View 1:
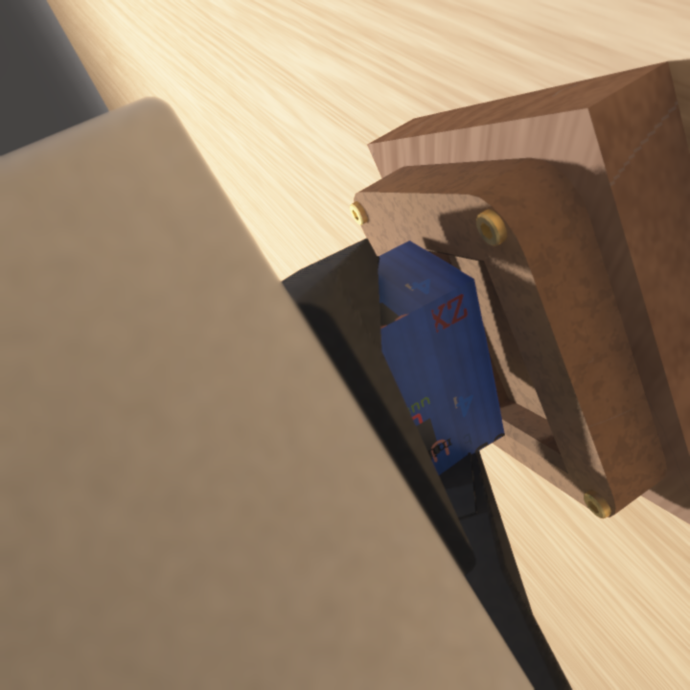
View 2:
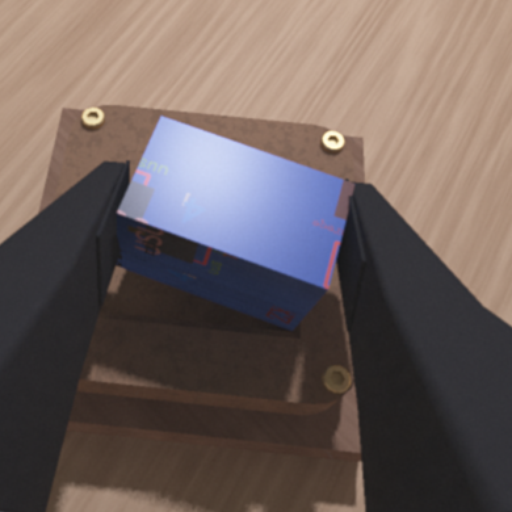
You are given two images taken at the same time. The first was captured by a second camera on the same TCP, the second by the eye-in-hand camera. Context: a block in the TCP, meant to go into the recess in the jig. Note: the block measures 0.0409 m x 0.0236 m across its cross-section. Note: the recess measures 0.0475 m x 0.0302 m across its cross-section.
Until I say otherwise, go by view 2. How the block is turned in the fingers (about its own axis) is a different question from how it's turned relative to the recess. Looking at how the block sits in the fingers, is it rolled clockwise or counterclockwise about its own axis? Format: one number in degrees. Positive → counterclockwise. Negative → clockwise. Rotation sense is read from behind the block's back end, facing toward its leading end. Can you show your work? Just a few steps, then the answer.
Across its leading end, its midline runs from (135, 221) to (305, 282)
Square in the fingers, that would run from (130, 238) to (307, 264)
So it's rolled about 13° clockwise
=> -13
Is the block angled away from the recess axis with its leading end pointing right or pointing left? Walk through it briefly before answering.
Leading end at (219, 251)
20 mm back along its center line: (234, 212)
If it were straight, that would be at (227, 211)
The difference has a component of 6.7 px right
At about 5.01 px/mm, that's 6.7 / 5.01 = 1.3 mm
Its back end leans asin(1.3 / 20) = 4° that way, so its leading end points left
=> left
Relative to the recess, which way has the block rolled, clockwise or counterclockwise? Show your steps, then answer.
Across its leading end, its midline runs from (135, 221) to (305, 282)
Matched to the recess, that would run from (130, 240) to (307, 263)
So it's rolled about 14° clockwise
=> clockwise
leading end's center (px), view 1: (458, 339)
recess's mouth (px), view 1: (482, 354)
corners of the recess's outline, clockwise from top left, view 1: (410, 252), (481, 268), (559, 463), (483, 415)
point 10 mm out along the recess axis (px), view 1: (445, 378)
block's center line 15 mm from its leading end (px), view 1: (399, 372)
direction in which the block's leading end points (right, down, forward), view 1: [0.86, -0.46, 0.20]
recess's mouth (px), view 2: (190, 255)
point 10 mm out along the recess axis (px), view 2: (192, 237)
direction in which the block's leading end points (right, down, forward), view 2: [-0.10, 0.47, 0.88]
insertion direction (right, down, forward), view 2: [-0.03, 0.47, 0.88]
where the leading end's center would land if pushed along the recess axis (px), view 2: (218, 258)
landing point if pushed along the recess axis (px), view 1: (472, 330)
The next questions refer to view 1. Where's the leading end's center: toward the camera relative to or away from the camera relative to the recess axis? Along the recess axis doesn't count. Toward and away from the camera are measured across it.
toward
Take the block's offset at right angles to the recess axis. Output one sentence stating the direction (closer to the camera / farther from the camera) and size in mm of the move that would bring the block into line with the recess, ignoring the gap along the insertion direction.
Move it 3.1 mm farther from the camera.
